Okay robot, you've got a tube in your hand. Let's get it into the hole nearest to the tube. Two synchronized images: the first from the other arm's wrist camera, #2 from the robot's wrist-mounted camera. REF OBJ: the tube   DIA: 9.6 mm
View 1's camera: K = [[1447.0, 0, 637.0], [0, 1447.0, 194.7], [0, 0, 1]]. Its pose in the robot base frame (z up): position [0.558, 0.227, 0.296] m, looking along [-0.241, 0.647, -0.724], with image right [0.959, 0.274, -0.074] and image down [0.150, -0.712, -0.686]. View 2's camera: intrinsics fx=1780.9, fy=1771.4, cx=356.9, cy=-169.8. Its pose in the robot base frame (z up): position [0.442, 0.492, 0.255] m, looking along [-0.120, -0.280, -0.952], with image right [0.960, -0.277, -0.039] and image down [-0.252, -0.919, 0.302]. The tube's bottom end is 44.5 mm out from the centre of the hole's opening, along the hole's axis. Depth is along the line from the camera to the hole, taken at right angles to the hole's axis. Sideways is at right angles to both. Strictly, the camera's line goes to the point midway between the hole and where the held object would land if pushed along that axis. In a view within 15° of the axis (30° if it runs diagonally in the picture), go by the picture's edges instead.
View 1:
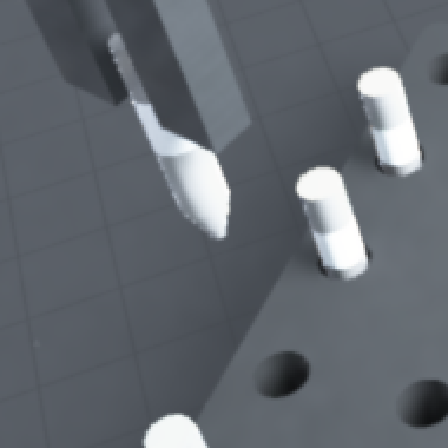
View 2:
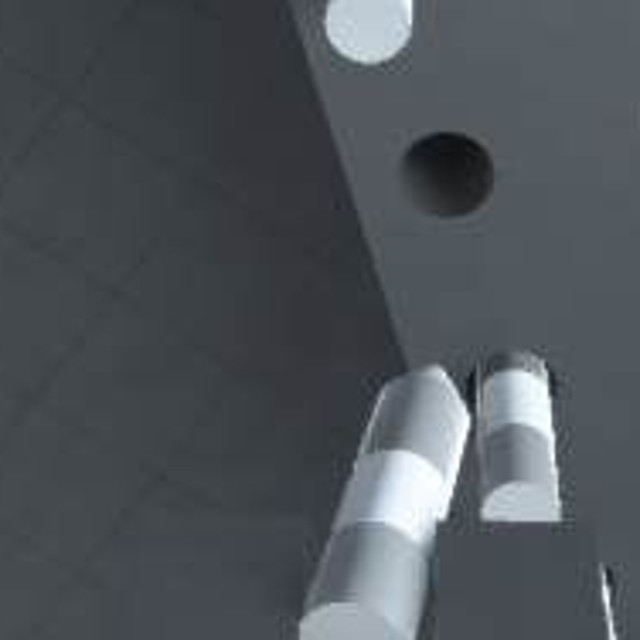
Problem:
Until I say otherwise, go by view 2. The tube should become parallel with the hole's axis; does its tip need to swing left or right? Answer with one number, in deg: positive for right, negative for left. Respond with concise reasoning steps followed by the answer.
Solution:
Tip at (433, 374)
30 mm back along its center line: (384, 539)
If it were straight, that would be at (434, 570)
The difference has a component of 49.3 px left
At about 11.02 px/mm, that's 49.3 / 11.02 = 4.5 mm
Its back end leans asin(4.5 / 30) = 9° that way, so its tip points right
Answer: -9
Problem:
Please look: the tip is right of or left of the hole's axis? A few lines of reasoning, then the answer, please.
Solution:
Tip at (433, 374), hole at (446, 175)
Gap along the axis ≈ 44.5 mm
Pushed straight in, it lands at (433, 173)
Its miss has a component of 12.9 px left
Scale that way ≈ 7.66 px/mm
Offset = 12.9 / 7.66 = 1.7 mm
Answer: left
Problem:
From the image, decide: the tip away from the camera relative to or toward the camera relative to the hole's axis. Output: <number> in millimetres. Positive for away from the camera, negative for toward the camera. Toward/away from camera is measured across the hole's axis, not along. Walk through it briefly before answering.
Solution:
View 2: tip at (433, 374), hole at (446, 175)
View 1: tip at (218, 235), hole at (281, 374)
Let g be the gap along the axis, d the offset away from view 2's camera, and s the offset to the right in view 2
s ≈ -1.7 mm
In view 2 it looks 21.1 mm out along the axis: 0.48 g + 0.88 d + 0.01 s = 21.1
In view 1 it looks 30.0 mm out along the axis: 0.65 g - 0.41 d - 0.64 s = 30.0
Solving: g = 44.4 mm, d = -0.2 mm
Answer: -0.2
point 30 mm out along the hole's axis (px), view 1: (244, 286)
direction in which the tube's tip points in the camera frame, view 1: [0.15, 0.79, 0.60]
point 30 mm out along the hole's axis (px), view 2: (448, 302)
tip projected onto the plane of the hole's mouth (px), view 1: (276, 370)
